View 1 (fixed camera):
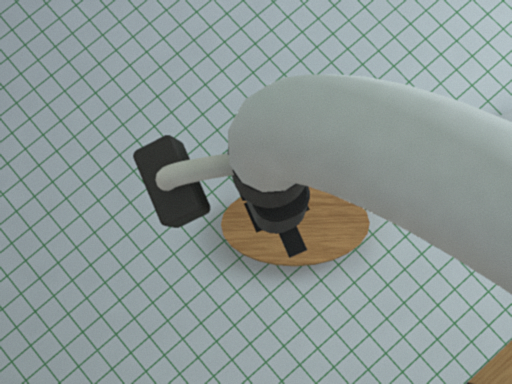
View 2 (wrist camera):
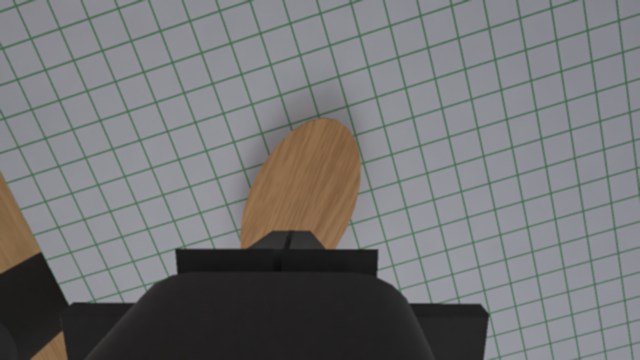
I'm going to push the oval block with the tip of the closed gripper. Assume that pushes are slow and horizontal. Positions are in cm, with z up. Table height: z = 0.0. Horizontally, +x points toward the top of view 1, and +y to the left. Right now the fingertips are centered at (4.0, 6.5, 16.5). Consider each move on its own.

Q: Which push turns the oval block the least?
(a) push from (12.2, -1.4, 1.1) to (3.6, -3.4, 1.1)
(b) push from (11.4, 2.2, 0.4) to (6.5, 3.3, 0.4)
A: (b)

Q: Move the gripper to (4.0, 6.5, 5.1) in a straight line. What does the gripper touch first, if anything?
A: Nothing

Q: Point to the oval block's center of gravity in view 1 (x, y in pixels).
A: (294, 225)

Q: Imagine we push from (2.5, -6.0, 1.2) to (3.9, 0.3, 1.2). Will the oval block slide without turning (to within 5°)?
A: Yes.

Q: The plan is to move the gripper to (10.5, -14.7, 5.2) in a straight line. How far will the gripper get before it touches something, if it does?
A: All the way

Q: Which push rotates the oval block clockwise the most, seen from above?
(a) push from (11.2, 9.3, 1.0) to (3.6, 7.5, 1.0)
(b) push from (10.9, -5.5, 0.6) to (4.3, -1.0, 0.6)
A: (b)
